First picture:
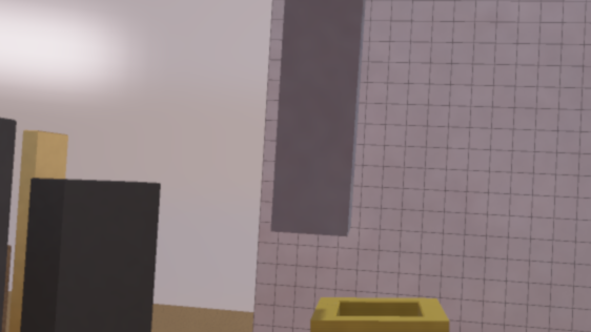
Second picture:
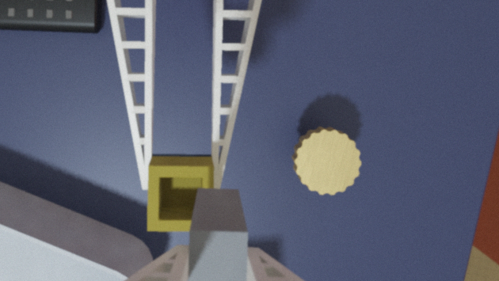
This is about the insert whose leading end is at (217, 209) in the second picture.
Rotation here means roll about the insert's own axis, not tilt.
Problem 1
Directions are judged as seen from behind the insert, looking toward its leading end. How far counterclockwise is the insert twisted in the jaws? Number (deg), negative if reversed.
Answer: 0
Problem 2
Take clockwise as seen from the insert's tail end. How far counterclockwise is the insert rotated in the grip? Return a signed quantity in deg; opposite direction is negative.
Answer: 0
